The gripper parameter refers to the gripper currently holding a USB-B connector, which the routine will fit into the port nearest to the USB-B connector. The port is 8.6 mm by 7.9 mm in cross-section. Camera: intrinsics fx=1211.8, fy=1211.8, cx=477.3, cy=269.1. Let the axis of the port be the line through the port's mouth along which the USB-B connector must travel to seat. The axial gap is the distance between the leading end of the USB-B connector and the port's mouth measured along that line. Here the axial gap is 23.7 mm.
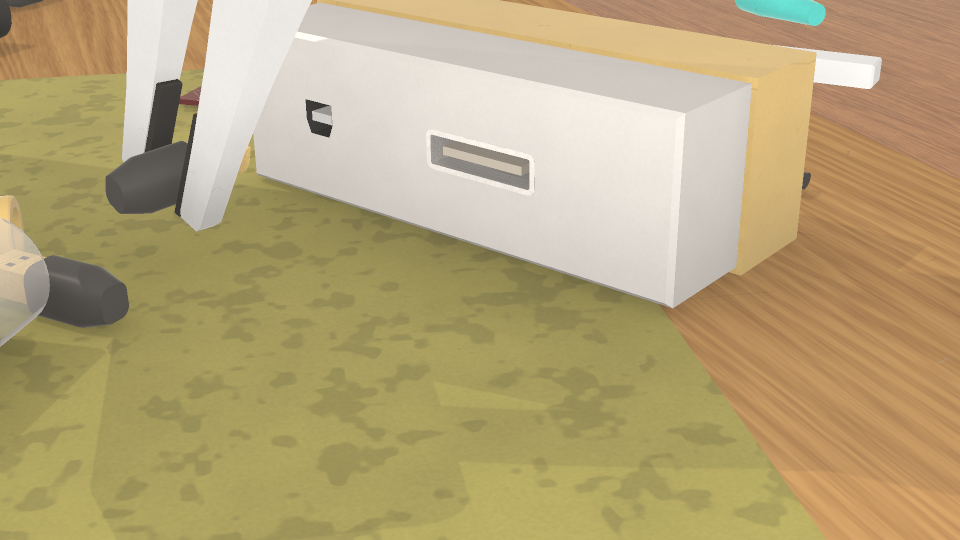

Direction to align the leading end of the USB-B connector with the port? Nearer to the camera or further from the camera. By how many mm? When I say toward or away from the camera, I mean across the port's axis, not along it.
nearer, 0.5 mm
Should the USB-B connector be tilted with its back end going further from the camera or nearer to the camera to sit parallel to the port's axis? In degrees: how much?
nearer, 7°
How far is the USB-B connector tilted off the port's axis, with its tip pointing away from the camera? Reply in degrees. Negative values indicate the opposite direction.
-7
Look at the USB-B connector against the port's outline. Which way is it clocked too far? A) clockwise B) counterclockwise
A
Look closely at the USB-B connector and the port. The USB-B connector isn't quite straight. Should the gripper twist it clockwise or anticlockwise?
anticlockwise
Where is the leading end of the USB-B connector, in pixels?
(240, 151)
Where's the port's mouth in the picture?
(319, 118)
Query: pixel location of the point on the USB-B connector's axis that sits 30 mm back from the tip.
(115, 194)
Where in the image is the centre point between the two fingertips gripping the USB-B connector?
(169, 197)
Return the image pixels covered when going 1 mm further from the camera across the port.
2.8
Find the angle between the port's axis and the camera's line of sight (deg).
50°
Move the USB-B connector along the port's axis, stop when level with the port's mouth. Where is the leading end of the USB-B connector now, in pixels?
(319, 124)
